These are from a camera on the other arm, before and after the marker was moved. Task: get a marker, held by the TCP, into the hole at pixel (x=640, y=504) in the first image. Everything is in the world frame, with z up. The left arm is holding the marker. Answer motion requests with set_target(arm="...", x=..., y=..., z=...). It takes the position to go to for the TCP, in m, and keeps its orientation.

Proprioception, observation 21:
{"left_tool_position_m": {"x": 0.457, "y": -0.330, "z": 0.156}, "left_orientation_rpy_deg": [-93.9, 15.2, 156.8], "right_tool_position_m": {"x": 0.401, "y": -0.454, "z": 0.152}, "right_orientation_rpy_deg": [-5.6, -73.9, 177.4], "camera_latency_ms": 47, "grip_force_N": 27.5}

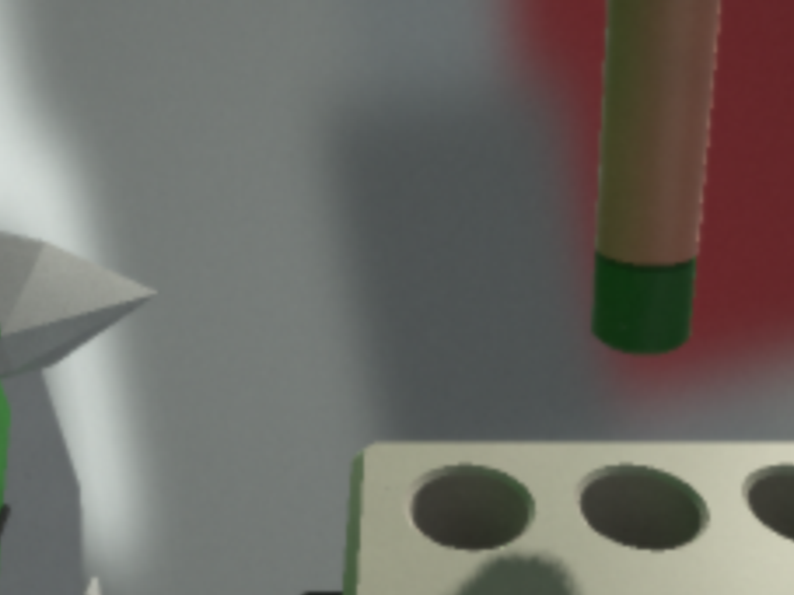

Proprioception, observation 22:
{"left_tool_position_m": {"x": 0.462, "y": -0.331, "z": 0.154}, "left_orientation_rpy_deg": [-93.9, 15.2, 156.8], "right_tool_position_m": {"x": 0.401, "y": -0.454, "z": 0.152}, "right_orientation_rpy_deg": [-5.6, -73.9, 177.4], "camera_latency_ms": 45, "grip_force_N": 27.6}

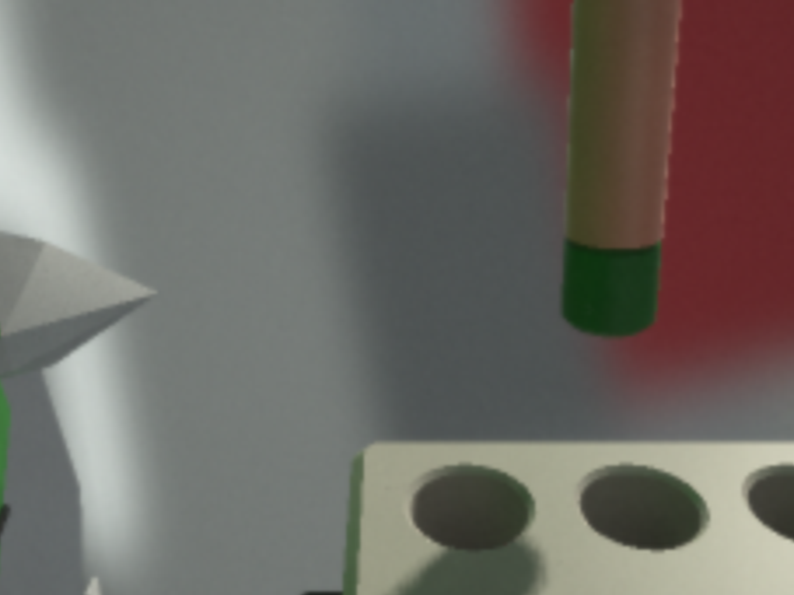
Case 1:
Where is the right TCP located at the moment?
{"x": 0.401, "y": -0.454, "z": 0.152}
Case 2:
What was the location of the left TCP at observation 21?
{"x": 0.457, "y": -0.330, "z": 0.156}
